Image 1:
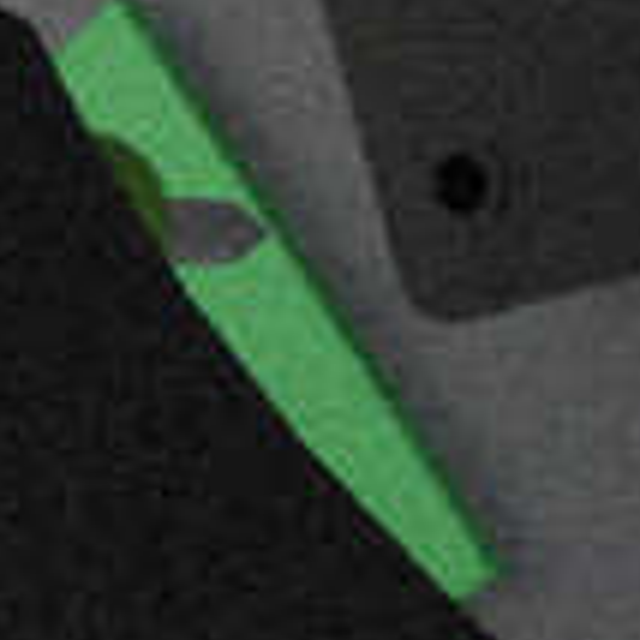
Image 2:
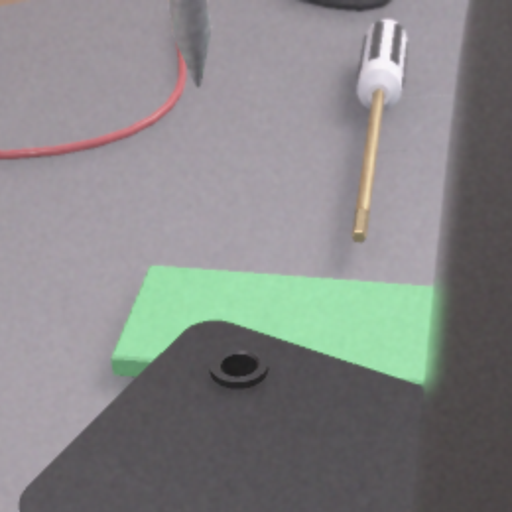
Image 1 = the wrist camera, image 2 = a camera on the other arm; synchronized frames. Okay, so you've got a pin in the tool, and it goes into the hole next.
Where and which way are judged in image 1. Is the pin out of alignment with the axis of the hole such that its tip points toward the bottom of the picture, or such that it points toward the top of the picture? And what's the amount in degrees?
4° down
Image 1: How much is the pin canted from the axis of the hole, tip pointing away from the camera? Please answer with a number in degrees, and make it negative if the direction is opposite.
6
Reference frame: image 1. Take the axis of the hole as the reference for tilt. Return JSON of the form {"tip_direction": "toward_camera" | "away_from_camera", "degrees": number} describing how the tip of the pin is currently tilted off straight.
{"tip_direction": "away_from_camera", "degrees": 6}
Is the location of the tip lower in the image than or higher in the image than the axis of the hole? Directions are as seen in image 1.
Lower
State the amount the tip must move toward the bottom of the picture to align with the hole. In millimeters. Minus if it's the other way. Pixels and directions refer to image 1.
-2.2
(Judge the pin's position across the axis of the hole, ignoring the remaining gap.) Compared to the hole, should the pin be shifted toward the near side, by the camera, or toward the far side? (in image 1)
Toward the far side, 1.4 mm.
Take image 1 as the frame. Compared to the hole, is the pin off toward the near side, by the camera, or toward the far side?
Toward the near side, 1.4 mm.
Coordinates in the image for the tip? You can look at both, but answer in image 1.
(265,233)
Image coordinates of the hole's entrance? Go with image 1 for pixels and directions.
(460,185)
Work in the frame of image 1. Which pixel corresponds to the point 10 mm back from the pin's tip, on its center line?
(210,232)
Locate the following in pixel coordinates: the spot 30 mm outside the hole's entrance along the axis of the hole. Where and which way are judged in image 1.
(324,198)
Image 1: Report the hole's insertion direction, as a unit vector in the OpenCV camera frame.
[0.65, -0.05, 0.75]
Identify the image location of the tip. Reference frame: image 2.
(198,86)
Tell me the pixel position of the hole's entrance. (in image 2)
(238,363)
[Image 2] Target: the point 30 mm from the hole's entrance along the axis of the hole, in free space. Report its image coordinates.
(226,187)
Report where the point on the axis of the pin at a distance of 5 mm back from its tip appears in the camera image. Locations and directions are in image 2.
(193,47)
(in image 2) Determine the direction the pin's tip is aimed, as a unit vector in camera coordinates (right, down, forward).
[0.00, 0.61, 0.80]
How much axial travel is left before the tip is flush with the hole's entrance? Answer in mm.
43.5 mm
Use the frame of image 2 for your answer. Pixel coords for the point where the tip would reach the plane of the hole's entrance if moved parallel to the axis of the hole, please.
(221,362)
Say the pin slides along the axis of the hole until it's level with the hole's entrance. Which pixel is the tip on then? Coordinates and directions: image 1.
(475,205)
